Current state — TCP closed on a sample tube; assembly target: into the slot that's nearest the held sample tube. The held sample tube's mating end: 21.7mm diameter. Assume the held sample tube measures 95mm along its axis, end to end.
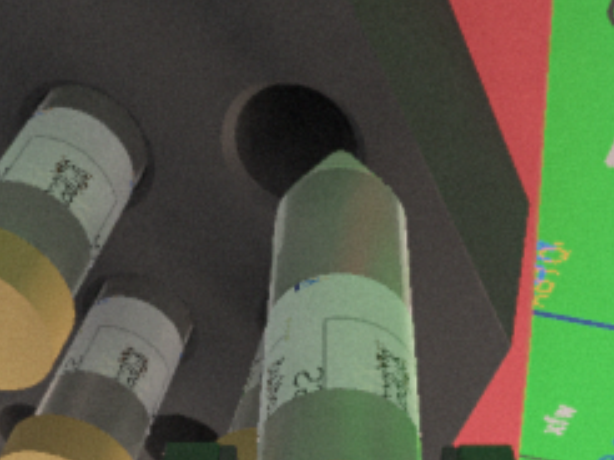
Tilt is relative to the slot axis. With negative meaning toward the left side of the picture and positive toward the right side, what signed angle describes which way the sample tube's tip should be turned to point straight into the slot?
+9.5°

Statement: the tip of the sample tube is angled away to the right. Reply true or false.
false

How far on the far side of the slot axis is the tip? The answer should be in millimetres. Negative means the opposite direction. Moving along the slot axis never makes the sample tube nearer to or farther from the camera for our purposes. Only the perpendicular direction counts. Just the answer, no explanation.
-4.4

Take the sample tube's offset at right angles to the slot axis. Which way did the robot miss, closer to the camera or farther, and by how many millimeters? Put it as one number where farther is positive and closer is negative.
-4.4 mm

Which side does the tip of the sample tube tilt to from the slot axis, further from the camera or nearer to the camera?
further

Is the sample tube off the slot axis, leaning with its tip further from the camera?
yes
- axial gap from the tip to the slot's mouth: 4.8 mm
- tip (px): [340, 165]
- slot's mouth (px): [293, 151]

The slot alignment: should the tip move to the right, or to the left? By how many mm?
left, 8.8 mm

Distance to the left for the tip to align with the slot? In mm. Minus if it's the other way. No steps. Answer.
8.8
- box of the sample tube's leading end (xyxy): [325, 151, 355, 179]
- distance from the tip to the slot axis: 9.8 mm
